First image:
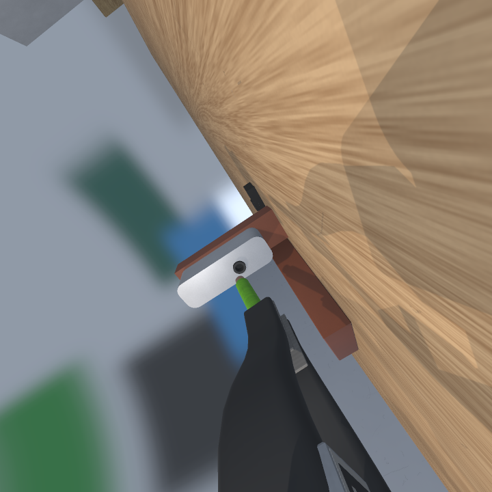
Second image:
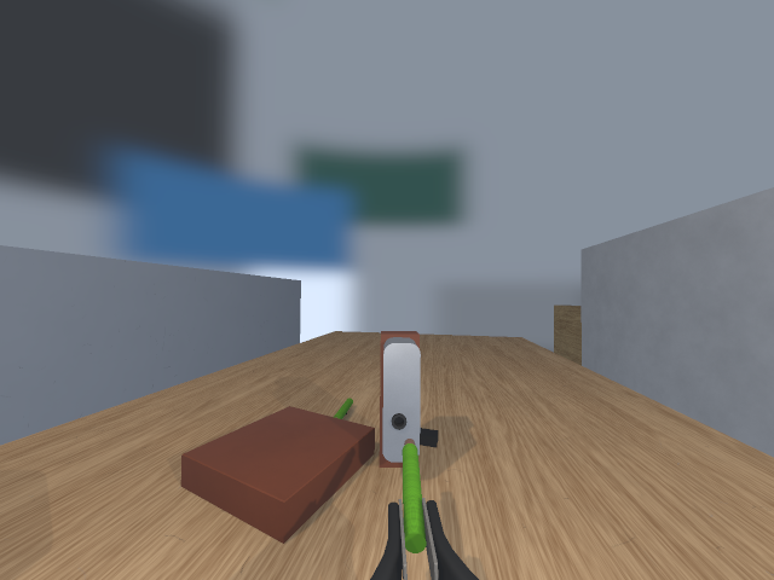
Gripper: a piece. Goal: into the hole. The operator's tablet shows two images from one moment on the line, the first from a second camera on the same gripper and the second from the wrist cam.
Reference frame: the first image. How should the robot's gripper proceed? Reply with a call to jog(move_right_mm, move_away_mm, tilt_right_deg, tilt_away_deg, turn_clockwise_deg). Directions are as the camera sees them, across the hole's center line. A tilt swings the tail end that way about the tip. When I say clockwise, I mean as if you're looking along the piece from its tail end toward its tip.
jog(1.7, 4.6, -8, 0, 0)
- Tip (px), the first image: (240, 279)
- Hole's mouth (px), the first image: (239, 268)
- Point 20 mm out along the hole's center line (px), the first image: (242, 279)
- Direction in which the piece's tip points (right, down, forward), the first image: [-0.26, -0.29, 0.92]
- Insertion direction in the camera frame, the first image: [-0.12, -0.33, 0.93]
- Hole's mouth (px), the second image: (399, 422)
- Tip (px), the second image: (409, 443)
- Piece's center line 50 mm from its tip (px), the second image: (413, 518)
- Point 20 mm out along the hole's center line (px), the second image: (400, 436)
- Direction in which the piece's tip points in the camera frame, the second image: [0.04, -0.12, 0.99]
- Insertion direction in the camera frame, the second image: [-0.01, 0.02, 1.00]
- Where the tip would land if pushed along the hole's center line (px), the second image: (406, 422)
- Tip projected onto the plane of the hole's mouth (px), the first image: (236, 263)
